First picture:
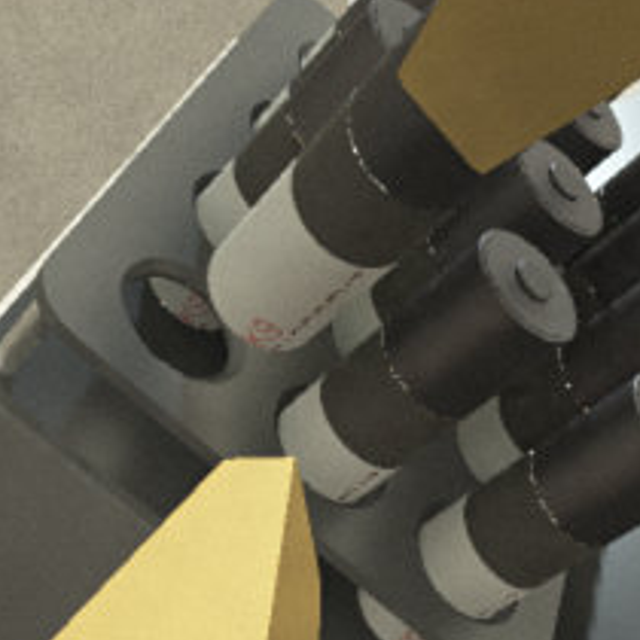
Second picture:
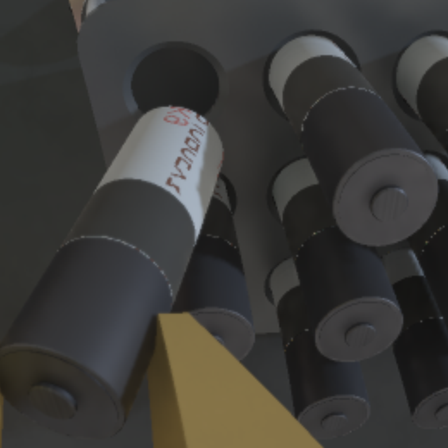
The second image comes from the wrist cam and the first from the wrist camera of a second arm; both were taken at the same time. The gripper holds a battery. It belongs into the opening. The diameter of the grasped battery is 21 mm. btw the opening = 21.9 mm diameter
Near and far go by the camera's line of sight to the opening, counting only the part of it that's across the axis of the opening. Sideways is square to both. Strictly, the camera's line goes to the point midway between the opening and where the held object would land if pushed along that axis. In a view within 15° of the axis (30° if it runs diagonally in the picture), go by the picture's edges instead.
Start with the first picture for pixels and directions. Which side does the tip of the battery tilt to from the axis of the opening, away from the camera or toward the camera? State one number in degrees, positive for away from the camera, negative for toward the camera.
18
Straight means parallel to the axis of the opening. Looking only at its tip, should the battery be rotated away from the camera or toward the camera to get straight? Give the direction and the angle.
Toward the camera, 18°
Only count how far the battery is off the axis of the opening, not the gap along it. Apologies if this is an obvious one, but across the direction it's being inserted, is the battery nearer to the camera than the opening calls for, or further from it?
nearer
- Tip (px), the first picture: x=265, y=292
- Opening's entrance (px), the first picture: x=185, y=319
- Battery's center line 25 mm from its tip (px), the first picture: x=338, y=219
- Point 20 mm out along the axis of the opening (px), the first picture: x=252, y=250
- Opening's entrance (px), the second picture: x=176, y=90
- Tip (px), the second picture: x=177, y=148
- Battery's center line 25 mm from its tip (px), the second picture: x=147, y=211
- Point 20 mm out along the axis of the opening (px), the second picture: x=184, y=129
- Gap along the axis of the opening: 17.0 mm
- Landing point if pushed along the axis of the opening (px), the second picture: x=171, y=113
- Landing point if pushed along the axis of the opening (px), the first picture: x=208, y=349
